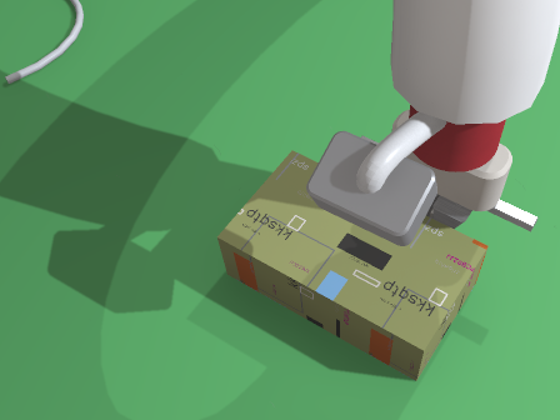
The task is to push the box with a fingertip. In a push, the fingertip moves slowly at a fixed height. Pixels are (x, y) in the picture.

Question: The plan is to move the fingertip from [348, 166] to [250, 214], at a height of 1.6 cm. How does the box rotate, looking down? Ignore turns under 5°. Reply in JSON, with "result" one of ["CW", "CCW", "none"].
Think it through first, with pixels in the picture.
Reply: In the picture, it goes mostly left.
The center of mass is at [351, 261]. Projected to the push's height, it's at [351, 266].
The push's line passes above the center of mass.
Pushing left, above the center of mass, turns it counterclockwise.
Answer: {"result": "CCW"}
